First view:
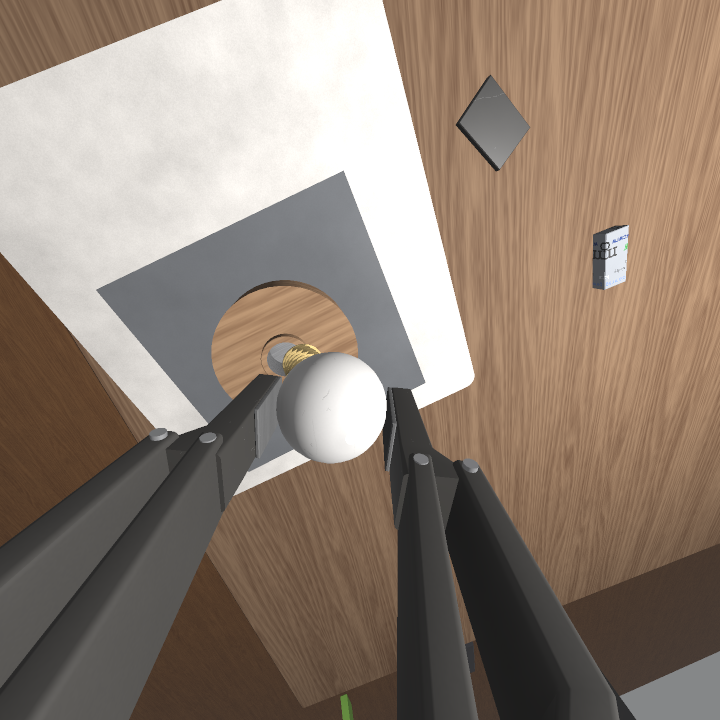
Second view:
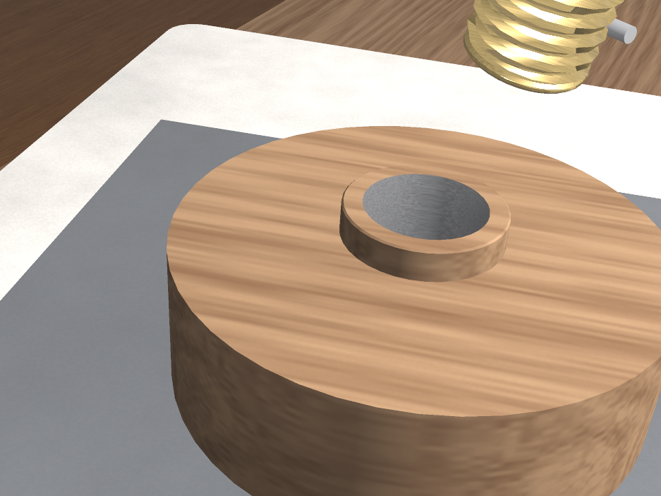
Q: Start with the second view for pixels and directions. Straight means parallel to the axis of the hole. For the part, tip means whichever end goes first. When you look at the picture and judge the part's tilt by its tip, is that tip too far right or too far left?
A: The tip is too far left.
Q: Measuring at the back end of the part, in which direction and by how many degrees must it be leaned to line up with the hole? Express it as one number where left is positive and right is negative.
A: +11°
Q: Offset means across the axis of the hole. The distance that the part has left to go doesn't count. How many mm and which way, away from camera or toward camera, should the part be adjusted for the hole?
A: 4.5 mm toward the camera.
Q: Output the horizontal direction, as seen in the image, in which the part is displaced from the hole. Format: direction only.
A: right
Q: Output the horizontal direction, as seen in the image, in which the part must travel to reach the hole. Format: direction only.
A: left
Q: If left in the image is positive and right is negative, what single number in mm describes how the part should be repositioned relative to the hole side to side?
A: +15.0 mm
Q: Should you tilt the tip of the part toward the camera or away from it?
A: toward
